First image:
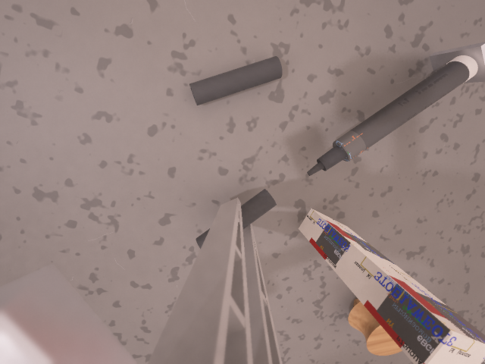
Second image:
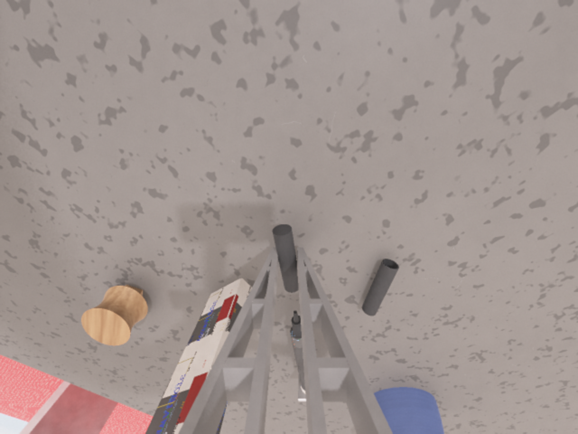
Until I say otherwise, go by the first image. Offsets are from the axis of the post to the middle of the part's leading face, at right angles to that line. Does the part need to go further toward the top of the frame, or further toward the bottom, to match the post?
Further toward the bottom
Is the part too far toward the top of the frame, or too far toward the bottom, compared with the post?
Too far toward the top
